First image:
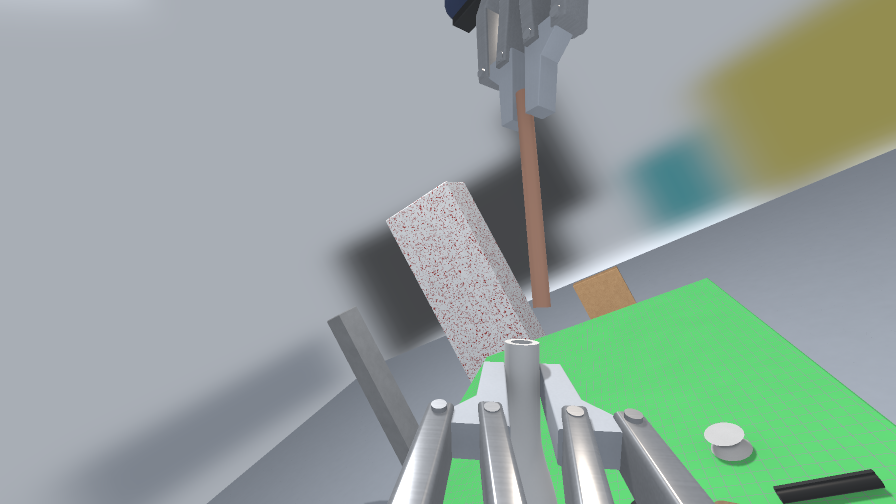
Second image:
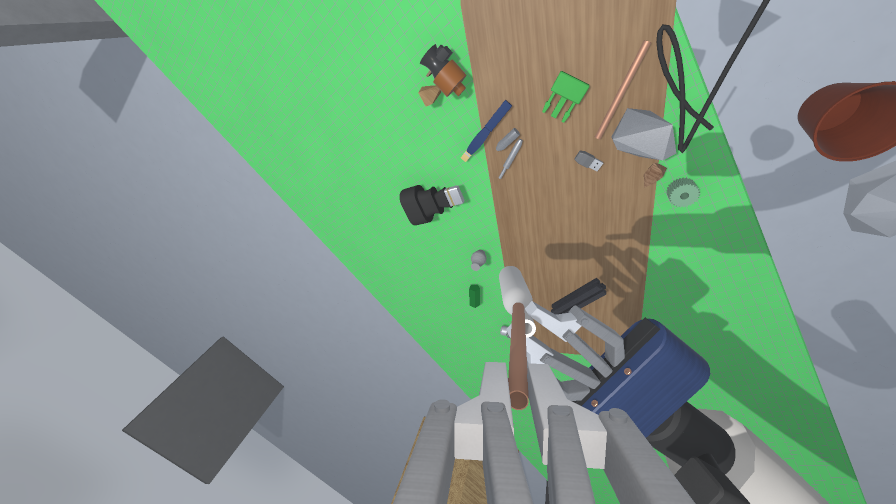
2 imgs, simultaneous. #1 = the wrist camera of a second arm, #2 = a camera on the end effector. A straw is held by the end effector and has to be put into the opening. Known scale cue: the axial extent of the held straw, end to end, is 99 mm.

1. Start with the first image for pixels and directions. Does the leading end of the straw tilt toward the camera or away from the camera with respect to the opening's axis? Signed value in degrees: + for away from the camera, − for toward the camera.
-4

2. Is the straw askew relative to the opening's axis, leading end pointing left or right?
right

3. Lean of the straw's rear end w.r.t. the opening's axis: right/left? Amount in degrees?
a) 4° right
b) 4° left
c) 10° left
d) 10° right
b

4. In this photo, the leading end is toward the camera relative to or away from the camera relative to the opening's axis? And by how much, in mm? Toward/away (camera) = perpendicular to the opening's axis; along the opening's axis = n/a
away, 17.4 mm

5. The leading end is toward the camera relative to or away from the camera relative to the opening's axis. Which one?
away

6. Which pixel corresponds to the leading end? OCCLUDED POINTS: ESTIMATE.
[541, 307]

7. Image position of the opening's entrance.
[521, 341]

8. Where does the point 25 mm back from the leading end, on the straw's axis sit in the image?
[536, 248]

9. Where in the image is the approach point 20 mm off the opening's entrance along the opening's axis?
[521, 287]

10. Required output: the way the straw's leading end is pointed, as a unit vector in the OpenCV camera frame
[0.04, 0.99, -0.16]

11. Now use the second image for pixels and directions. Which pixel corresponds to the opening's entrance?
[526, 328]

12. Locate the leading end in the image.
[518, 307]

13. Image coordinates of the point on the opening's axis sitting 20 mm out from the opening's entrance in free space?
[530, 341]

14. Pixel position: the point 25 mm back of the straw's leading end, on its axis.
[518, 322]

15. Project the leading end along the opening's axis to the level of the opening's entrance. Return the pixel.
[516, 302]

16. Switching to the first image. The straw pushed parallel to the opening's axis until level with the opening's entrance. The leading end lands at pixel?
[542, 335]

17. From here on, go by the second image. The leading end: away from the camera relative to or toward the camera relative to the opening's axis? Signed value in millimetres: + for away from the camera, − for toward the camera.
-19.1

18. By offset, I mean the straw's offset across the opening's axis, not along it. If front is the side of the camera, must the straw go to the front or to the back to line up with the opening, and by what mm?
To the back, 19.1 mm.
